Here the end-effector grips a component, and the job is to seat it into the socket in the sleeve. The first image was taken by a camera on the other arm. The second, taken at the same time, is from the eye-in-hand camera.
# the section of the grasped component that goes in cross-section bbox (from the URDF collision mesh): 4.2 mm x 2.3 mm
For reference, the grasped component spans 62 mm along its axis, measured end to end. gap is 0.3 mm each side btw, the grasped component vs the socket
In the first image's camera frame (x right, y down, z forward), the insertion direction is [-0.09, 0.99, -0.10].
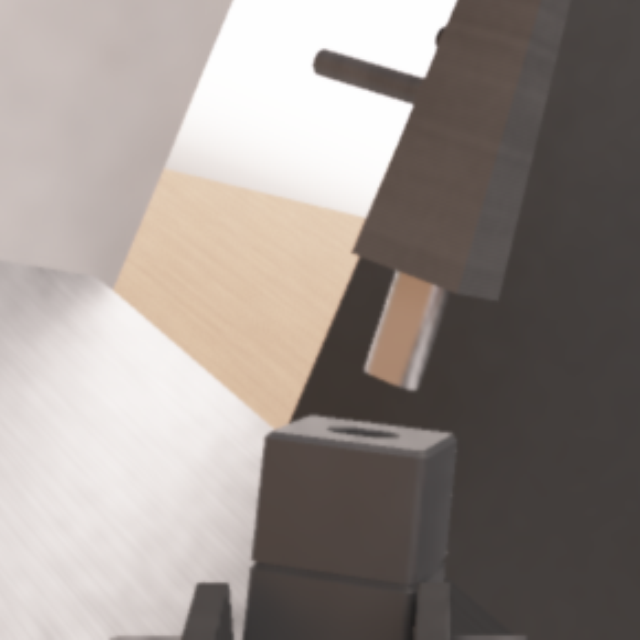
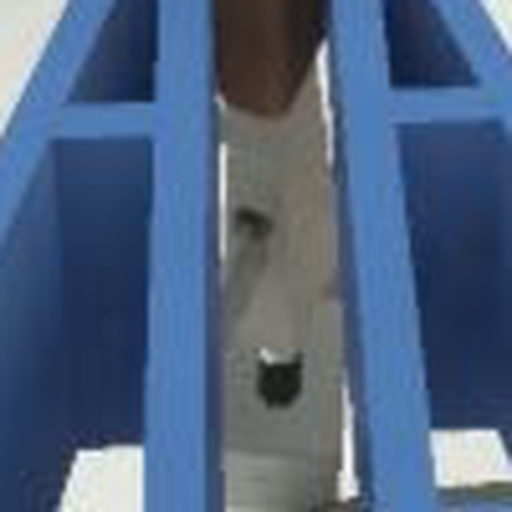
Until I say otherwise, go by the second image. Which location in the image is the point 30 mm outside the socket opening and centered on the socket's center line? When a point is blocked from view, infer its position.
(272, 262)

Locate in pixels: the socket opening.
(279, 372)

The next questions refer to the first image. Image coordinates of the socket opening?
(364, 432)

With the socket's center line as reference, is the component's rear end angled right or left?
right

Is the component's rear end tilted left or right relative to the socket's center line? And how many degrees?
right, 12°

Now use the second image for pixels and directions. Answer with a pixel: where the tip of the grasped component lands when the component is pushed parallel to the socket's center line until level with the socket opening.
(284, 350)

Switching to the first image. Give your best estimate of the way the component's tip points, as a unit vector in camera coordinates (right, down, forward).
[-0.31, 0.95, -0.08]

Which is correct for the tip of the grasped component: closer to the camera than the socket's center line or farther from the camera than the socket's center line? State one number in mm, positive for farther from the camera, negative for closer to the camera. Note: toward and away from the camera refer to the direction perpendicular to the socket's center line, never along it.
-0.6

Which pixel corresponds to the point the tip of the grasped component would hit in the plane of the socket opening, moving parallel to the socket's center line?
(385, 435)

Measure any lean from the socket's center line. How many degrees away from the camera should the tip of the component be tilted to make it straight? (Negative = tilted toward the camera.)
-2°

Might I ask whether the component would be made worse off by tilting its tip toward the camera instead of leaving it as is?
No

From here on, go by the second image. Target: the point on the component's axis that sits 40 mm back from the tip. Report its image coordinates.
(271, 31)

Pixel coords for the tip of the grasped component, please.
(283, 338)

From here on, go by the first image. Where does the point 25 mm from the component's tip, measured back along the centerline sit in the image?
(504, 30)

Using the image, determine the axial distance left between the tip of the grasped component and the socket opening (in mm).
3.7 mm

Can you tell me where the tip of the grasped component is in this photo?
(391, 380)

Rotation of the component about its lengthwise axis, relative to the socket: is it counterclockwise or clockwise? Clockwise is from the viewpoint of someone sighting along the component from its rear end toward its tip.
clockwise

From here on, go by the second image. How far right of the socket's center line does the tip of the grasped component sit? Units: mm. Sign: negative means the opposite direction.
0.3
